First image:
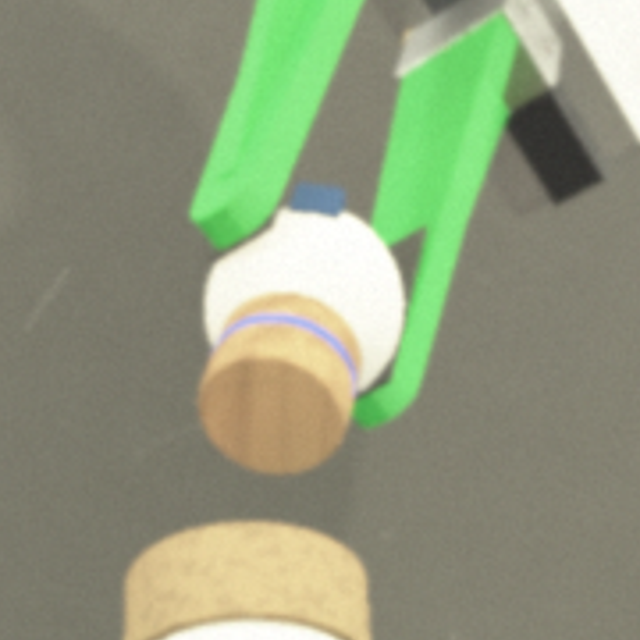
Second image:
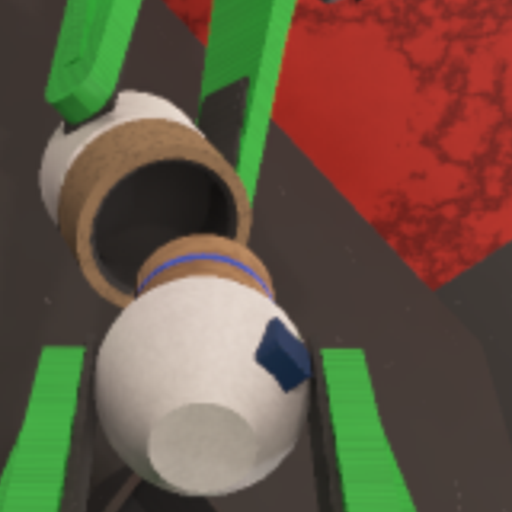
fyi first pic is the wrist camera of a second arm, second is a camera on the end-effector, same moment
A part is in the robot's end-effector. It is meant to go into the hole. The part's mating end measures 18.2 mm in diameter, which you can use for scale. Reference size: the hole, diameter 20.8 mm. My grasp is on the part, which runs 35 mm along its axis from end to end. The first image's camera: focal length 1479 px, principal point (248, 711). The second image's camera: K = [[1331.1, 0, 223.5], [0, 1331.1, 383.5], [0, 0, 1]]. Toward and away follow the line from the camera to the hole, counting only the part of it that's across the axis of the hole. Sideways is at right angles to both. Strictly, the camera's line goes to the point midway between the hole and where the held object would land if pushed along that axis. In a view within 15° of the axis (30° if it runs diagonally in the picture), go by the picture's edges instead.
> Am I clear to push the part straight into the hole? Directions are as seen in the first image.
No. Swing the part's tail end 12° left and 15° to the near side, pivoting on its tip. Shift the part 3.3 mm left. Then push it straight in.
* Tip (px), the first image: (270, 417)
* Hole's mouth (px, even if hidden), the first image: (246, 588)
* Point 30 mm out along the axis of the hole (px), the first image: (242, 374)
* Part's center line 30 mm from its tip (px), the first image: (314, 277)
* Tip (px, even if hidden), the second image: (203, 294)
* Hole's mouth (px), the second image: (165, 231)
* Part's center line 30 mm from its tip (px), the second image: (202, 421)
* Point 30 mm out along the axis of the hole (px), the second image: (236, 328)
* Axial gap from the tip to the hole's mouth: 23.9 mm
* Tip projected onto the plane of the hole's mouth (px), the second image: (149, 219)
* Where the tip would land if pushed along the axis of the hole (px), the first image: (275, 590)

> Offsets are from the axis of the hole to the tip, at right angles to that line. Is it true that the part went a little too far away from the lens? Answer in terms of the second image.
No

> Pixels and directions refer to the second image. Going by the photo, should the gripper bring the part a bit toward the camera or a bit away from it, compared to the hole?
A bit away from the camera, 3.2 mm.
